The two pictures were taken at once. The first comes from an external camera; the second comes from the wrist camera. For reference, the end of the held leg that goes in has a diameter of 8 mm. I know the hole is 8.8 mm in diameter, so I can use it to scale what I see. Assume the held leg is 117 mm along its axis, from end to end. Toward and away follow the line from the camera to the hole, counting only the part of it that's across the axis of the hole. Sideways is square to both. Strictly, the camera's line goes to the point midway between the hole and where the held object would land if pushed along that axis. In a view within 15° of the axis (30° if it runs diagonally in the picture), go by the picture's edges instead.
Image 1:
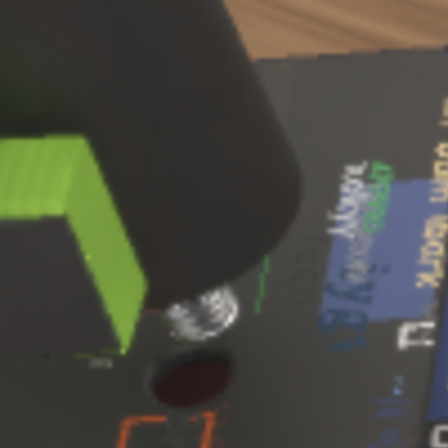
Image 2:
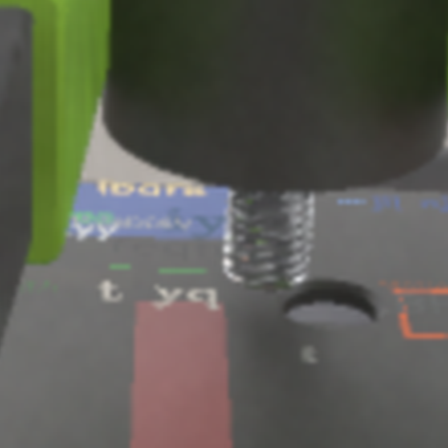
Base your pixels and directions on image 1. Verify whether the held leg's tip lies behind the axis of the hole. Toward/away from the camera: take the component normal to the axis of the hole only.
Yes
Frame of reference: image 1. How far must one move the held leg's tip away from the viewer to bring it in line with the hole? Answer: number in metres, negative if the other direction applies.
-0.005
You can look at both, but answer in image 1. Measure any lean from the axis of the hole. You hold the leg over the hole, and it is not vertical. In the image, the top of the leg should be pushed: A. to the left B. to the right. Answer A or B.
B
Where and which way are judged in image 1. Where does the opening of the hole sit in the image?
(189, 374)
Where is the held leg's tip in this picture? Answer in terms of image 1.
(201, 317)
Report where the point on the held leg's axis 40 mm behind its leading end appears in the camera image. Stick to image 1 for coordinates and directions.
(86, 36)
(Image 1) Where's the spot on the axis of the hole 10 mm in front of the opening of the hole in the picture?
(164, 307)
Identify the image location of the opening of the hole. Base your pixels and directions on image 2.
(330, 303)
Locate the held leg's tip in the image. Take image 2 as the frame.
(266, 271)
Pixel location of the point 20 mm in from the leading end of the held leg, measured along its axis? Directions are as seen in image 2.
(277, 71)
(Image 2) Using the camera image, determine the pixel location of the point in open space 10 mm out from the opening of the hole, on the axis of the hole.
(337, 205)
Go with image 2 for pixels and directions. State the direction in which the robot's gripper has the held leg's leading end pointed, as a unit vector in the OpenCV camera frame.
[-0.05, 0.92, 0.39]
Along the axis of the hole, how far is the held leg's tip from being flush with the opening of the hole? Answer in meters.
0.003 m
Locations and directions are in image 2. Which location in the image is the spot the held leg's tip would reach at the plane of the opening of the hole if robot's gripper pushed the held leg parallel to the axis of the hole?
(264, 296)
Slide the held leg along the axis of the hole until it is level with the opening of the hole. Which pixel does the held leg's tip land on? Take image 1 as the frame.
(208, 334)
